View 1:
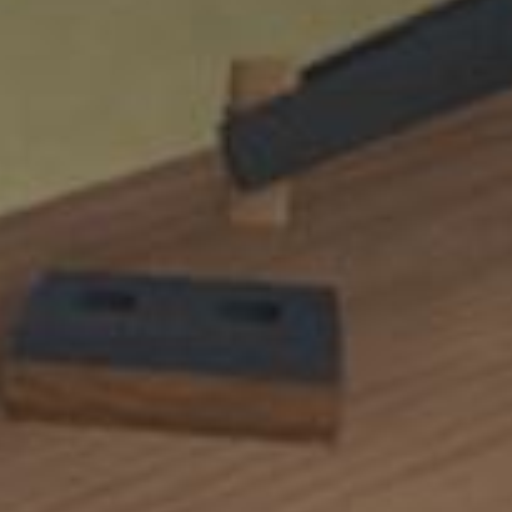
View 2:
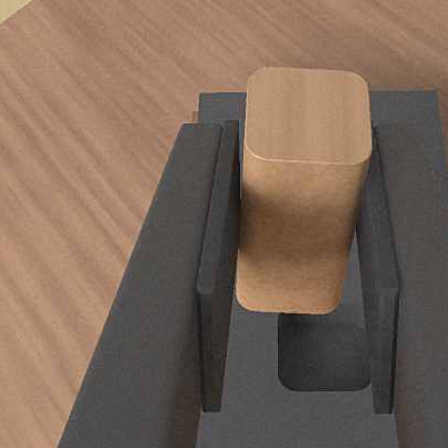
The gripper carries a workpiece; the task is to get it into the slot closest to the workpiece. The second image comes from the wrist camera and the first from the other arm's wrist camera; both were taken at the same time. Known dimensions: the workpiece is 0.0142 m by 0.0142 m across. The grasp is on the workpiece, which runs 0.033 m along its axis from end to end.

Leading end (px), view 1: (254, 218)
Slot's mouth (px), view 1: (248, 310)
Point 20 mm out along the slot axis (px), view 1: (257, 224)
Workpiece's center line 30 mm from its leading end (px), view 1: (264, 71)
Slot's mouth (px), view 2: (324, 346)
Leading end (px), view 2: (288, 267)
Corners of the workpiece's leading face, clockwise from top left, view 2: (239, 223), (338, 227), (340, 315), (235, 311)
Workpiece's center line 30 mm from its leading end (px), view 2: (306, 127)
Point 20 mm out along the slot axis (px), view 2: (328, 282)
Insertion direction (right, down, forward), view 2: [0.01, 0.63, 0.77]
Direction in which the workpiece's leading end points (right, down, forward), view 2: [-0.07, 0.66, 0.75]
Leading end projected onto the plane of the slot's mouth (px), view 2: (289, 341)
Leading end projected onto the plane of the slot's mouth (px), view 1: (243, 317)

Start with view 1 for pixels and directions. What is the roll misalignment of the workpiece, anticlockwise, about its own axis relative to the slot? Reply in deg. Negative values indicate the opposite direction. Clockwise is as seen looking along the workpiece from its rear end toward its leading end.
-1

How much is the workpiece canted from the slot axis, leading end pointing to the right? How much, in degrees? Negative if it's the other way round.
2

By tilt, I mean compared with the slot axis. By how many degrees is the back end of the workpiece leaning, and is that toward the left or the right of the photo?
2°, toward the left.

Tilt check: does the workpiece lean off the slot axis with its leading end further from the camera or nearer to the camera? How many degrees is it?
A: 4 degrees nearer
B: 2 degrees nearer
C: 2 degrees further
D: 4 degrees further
A

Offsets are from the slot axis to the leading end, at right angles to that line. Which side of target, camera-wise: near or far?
Near.

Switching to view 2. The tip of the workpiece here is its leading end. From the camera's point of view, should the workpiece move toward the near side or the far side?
Toward the near side.
